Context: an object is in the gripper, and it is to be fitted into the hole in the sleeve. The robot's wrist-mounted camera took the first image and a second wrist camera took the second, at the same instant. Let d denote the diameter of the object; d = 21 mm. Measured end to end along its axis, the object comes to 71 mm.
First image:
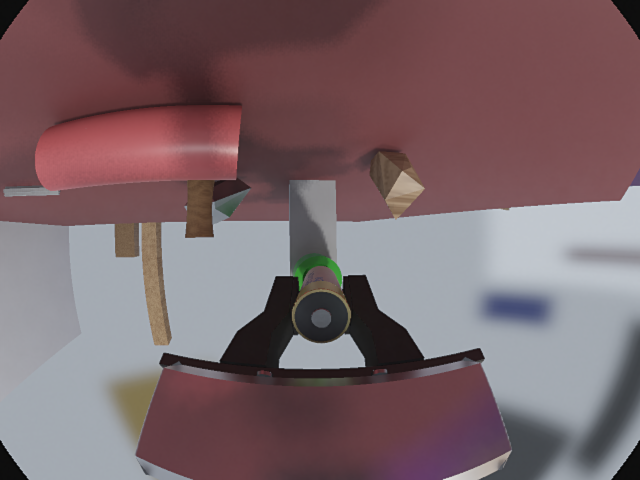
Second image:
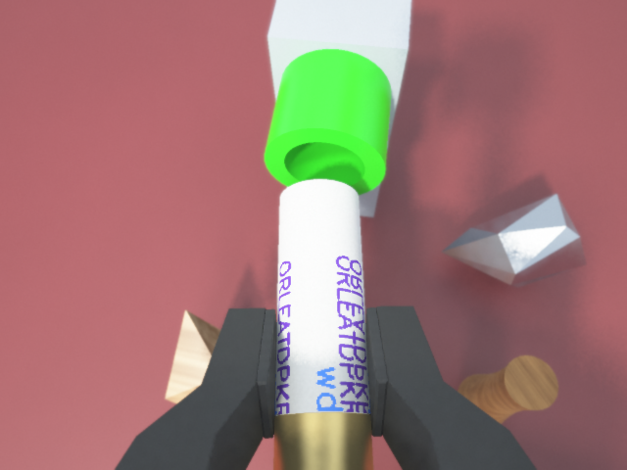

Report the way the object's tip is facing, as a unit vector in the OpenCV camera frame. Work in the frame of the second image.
[-0.01, -0.91, 0.42]
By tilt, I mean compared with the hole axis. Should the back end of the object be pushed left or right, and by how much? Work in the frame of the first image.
Right, 8°
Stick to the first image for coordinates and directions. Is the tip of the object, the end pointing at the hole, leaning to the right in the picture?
Yes
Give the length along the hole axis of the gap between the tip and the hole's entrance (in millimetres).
9.8 mm
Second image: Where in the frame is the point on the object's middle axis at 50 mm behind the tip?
(322, 395)
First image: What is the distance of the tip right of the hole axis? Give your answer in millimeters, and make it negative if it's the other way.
+0.1
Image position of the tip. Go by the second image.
(319, 199)
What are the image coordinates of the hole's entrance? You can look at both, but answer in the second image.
(324, 167)
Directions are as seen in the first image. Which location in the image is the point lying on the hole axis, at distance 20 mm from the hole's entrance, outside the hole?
(323, 286)
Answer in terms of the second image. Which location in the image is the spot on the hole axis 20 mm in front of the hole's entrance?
(314, 231)
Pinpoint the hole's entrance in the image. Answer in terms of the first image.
(318, 280)
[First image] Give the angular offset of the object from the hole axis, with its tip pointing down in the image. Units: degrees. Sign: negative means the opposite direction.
+1
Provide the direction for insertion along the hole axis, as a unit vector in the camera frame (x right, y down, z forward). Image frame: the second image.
[0.13, -0.89, 0.43]
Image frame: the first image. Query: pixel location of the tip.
(320, 281)
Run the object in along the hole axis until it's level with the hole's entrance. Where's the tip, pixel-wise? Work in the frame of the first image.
(318, 279)
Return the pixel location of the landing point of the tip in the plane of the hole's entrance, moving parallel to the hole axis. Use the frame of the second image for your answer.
(323, 168)
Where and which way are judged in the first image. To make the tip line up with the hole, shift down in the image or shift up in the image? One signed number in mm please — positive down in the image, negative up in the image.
+0.6
